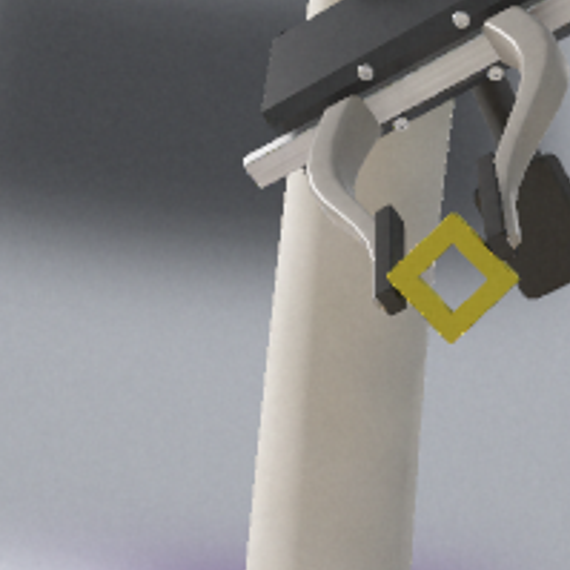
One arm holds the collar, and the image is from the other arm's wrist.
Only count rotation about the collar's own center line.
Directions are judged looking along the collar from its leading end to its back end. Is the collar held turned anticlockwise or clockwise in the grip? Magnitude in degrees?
17 deg anticlockwise

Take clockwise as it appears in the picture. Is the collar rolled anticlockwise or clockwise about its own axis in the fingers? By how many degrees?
17 deg anticlockwise

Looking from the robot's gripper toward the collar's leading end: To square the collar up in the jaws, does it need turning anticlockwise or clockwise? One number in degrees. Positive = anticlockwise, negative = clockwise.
+17

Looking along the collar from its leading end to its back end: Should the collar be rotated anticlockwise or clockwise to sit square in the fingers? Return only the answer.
clockwise
